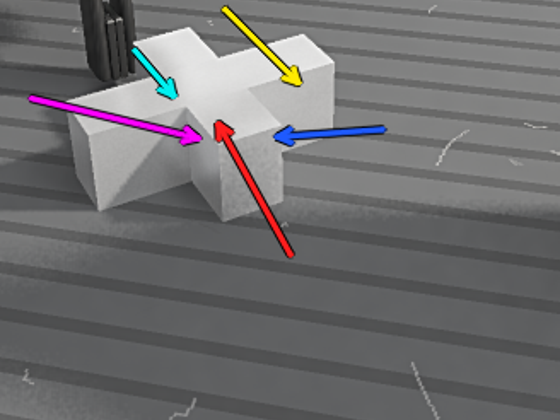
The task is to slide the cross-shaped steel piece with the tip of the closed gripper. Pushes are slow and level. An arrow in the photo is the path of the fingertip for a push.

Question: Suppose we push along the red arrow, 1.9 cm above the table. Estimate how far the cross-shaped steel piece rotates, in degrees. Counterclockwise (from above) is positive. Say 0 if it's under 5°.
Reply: 0
